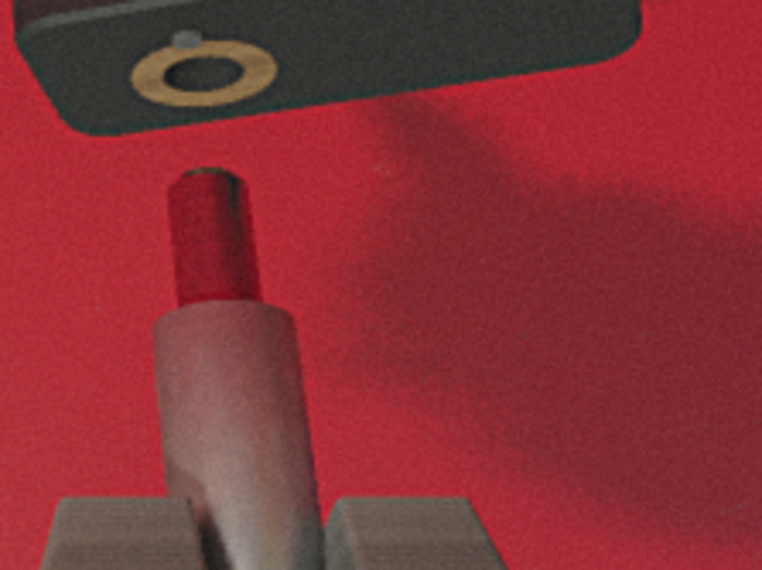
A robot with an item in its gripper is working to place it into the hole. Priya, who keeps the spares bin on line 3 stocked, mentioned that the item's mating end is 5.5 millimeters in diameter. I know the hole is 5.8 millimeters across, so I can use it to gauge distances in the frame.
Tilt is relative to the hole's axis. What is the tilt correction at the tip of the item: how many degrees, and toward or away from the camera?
2° toward the camera
